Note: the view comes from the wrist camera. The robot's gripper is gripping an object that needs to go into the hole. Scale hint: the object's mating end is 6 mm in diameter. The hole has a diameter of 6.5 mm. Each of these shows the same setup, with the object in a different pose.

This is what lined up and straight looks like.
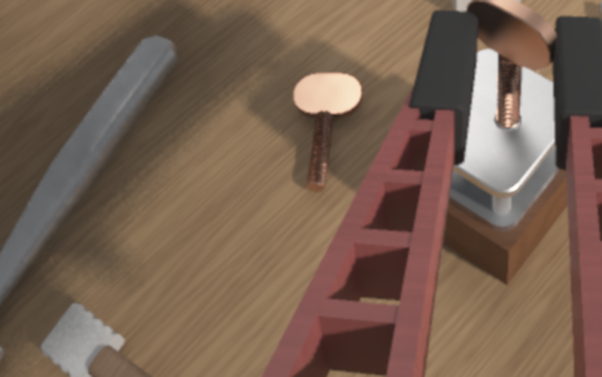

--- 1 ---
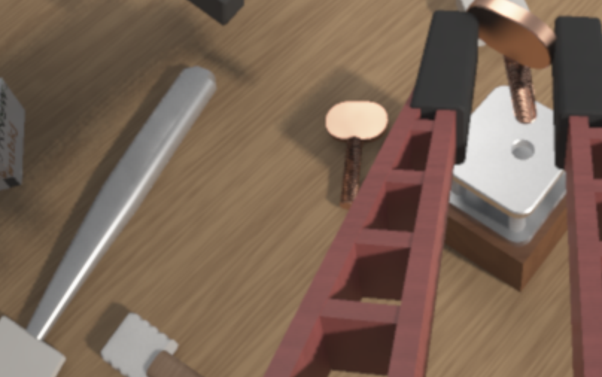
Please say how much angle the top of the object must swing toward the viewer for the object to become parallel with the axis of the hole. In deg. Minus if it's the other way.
-3

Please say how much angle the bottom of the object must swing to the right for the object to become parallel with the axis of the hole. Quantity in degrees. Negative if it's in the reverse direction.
-7

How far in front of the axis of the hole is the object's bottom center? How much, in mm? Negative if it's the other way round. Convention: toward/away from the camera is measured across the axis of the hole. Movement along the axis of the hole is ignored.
8

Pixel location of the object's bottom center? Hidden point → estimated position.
(526, 115)
